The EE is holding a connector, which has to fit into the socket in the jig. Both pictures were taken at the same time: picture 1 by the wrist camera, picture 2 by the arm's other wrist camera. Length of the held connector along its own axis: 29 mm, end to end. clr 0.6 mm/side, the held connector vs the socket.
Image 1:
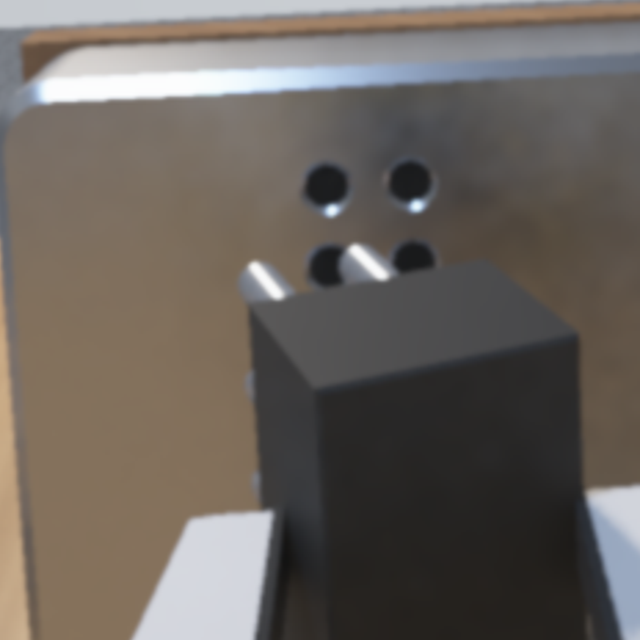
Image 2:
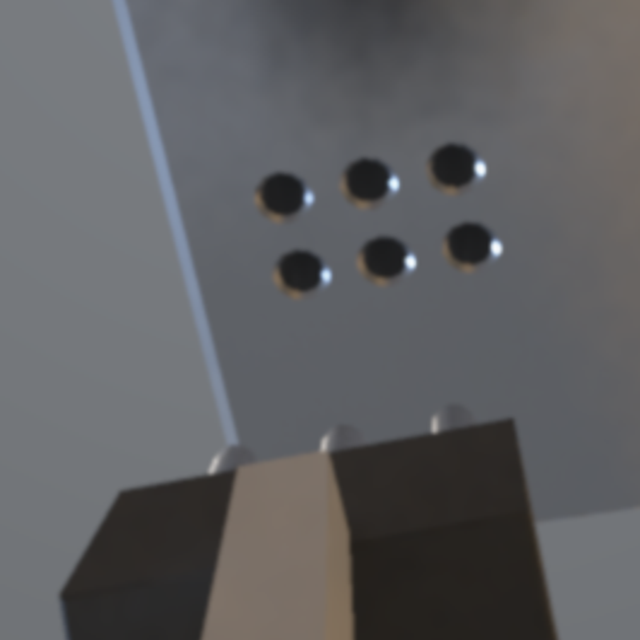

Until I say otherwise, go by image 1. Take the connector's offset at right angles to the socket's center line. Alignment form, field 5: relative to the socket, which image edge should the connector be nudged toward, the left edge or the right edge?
Right edge

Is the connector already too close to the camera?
Yes

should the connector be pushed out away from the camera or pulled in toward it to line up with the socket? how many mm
pushed out away from the camera, 1.2 mm

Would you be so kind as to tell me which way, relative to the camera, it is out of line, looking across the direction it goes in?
Toward the camera

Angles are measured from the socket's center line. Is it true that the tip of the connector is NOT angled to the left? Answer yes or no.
no

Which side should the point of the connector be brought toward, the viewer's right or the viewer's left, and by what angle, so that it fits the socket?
The viewer's right, 20°
